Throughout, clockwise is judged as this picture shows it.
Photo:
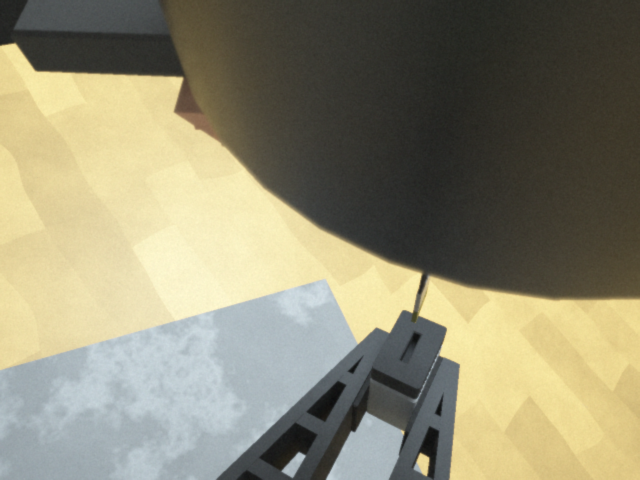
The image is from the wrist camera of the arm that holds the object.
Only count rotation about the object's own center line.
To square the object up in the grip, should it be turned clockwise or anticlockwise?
anticlockwise
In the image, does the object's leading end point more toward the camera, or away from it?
away
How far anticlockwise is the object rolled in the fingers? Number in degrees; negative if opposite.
-18
